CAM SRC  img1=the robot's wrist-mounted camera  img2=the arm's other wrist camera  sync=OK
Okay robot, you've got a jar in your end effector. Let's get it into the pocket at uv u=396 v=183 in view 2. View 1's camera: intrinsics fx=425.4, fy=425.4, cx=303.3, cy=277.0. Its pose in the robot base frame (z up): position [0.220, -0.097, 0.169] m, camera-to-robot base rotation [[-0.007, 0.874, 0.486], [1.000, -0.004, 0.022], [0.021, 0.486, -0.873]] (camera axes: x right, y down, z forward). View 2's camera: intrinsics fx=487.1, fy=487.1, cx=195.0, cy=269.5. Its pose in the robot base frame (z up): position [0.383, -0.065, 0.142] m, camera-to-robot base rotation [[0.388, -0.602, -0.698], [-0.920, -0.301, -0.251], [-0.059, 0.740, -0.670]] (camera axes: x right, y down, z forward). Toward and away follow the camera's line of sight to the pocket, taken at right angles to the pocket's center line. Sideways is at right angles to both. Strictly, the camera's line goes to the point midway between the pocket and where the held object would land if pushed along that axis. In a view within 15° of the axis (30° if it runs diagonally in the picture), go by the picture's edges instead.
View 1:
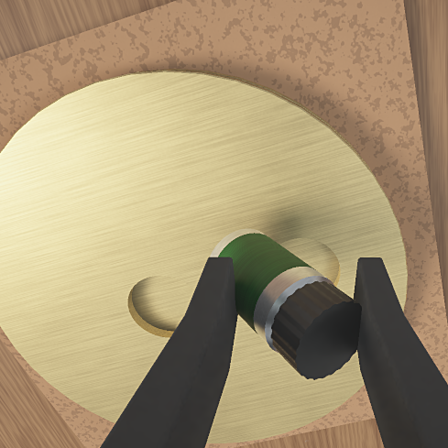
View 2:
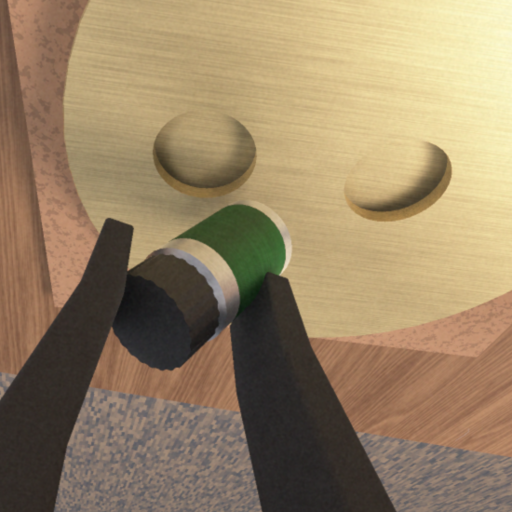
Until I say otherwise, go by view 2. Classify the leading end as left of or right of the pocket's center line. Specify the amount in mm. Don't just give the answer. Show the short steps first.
Leading end at [254, 239], pocket at [396, 183]
Gap along the axis ≈ 13.3 mm
Pushed straight in, it lands at [253, 211]
Its miss has a component of 145.4 px left
Scale that way ≈ 3.27 px/mm
Offset = 145.4 / 3.27 = 44.5 mm
Answer: 44.5 mm left
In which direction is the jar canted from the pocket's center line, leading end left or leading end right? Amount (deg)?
23° right
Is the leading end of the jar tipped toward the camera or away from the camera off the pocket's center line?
away
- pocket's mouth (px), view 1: [165, 308]
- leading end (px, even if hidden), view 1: [239, 261]
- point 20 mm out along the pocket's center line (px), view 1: [151, 337]
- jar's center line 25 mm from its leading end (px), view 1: [276, 293]
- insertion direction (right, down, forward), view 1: [-0.02, -0.49, 0.87]
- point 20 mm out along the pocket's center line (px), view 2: [412, 228]
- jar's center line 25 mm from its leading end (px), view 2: [212, 272]
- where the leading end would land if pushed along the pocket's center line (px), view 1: [242, 245]
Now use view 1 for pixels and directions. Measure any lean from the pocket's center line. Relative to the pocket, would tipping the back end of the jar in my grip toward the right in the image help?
No
